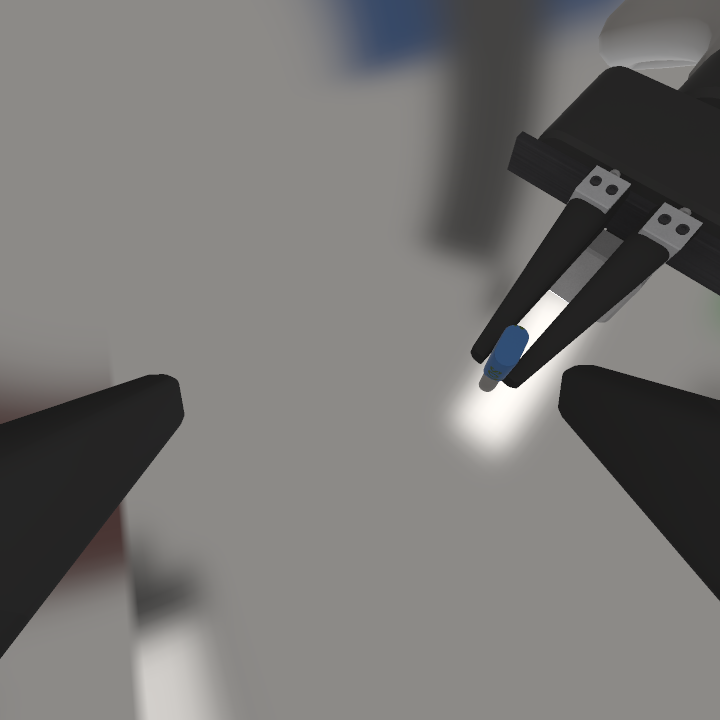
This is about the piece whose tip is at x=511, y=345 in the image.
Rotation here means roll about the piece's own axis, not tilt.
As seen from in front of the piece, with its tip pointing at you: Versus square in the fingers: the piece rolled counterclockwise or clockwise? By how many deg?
14° counterclockwise
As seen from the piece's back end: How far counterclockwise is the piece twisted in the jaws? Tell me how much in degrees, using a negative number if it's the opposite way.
-14
